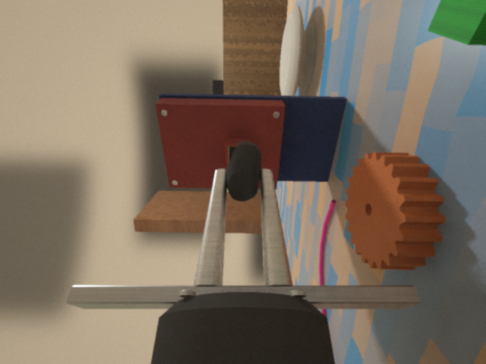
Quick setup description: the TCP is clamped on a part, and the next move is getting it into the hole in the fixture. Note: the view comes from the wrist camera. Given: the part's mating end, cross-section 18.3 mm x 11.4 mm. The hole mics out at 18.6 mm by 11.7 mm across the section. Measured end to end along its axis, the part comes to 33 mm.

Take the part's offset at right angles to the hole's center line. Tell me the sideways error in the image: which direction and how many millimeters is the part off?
Right, 7.0 mm
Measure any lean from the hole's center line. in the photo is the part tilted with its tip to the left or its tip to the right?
right
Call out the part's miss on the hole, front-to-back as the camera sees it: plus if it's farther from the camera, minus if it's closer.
-14.1 mm
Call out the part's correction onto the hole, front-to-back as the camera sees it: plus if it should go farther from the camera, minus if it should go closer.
+14.1 mm
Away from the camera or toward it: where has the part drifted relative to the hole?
Toward it
